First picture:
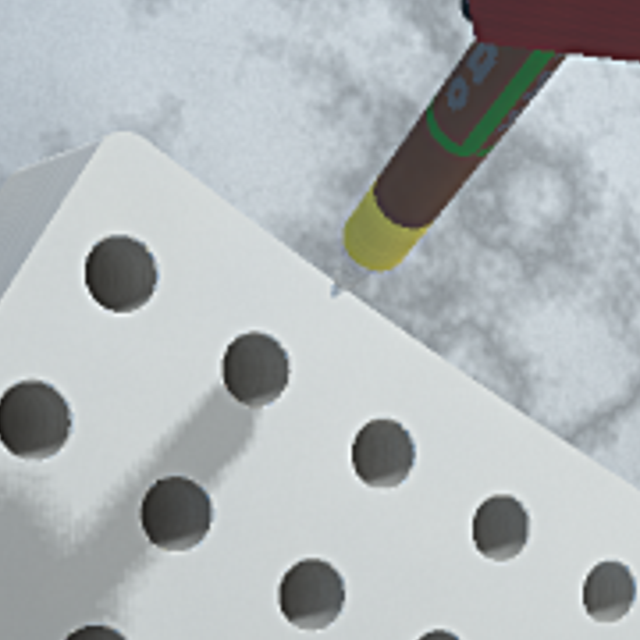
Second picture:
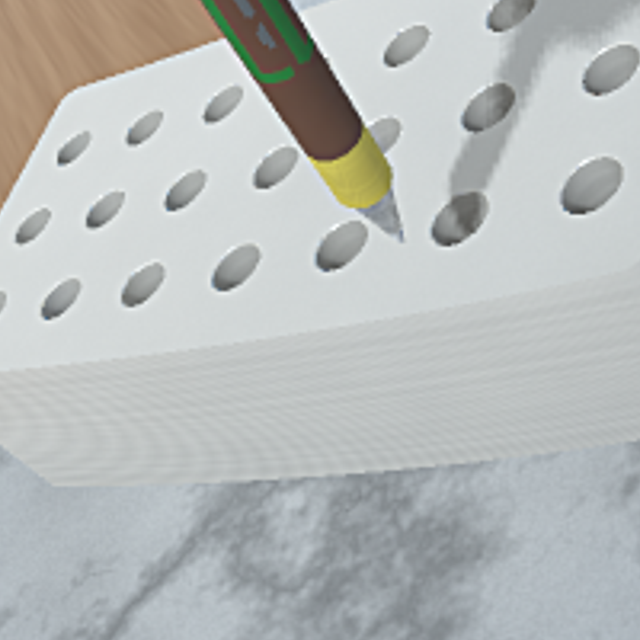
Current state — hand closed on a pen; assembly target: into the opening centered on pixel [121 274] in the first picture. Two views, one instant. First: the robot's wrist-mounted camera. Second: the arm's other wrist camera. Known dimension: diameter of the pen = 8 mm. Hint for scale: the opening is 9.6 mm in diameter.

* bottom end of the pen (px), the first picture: [333, 294]
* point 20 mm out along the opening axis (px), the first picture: [183, 265]
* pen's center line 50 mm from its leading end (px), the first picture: [476, 105]
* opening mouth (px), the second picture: [590, 184]
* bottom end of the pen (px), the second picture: [402, 241]
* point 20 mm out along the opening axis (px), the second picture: [517, 92]
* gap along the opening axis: 9.9 mm
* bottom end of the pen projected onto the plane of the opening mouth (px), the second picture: [440, 281]
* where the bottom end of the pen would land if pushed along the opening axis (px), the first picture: [298, 298]
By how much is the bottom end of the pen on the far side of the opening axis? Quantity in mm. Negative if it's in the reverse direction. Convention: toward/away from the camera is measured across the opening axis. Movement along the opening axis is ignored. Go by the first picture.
24.2
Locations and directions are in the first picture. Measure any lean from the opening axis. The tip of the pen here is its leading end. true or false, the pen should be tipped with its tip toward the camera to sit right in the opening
true
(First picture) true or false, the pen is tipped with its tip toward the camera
false
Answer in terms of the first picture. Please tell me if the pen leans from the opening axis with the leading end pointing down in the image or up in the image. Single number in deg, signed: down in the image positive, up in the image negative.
20
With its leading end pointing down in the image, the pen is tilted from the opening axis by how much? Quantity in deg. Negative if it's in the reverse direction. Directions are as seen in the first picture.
20
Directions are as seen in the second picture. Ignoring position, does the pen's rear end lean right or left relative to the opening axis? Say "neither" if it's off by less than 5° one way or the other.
right
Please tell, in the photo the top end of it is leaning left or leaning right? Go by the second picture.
right
